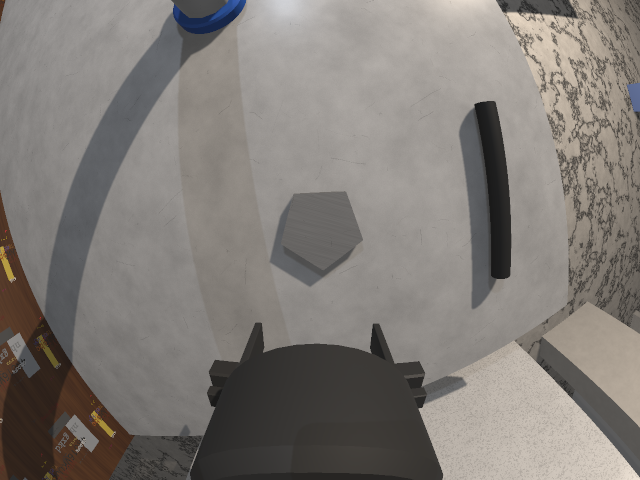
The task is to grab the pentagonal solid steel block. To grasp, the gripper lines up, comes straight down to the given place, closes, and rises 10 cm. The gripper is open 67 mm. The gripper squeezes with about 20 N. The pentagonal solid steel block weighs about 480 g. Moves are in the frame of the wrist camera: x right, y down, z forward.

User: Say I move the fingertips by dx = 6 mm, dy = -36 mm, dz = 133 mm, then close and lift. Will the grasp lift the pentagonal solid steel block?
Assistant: No.

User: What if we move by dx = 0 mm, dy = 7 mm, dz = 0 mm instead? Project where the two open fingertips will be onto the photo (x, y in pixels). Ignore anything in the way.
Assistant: (264, 344) and (370, 345)

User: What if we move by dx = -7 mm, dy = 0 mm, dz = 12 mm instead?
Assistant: (256, 328) and (357, 329)

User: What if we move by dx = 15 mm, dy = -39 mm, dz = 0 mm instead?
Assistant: (285, 274) and (396, 274)

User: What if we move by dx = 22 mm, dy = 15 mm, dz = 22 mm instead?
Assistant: (301, 345) and (394, 343)

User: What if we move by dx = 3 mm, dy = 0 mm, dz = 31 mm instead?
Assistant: (275, 320) and (366, 321)

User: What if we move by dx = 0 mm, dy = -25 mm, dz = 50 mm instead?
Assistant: (275, 283) and (360, 283)

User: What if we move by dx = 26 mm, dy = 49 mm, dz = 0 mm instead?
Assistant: (306, 401) and (403, 397)

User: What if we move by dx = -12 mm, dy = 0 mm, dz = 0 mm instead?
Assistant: (245, 333) and (352, 336)
